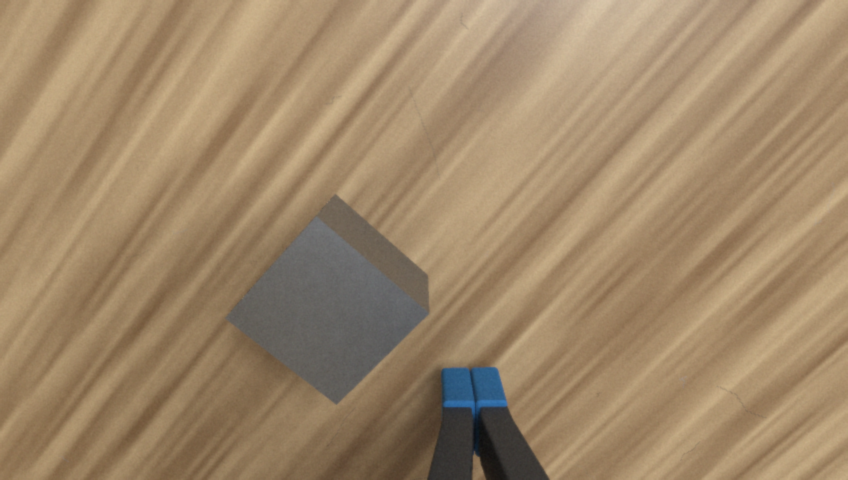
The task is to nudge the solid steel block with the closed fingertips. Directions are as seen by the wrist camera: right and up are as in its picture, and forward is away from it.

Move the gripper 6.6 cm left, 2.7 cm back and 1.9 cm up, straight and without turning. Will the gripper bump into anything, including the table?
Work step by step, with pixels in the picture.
Path of the gripper's tip: (469, 392) to (188, 343)
Height above the table: 0.6 cm to 2.6 cm
After 2.4 cm, a finger hits the solid steel block at (356, 381).
Answer: Yes.

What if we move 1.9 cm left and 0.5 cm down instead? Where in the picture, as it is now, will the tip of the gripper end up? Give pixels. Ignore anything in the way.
(401, 409)
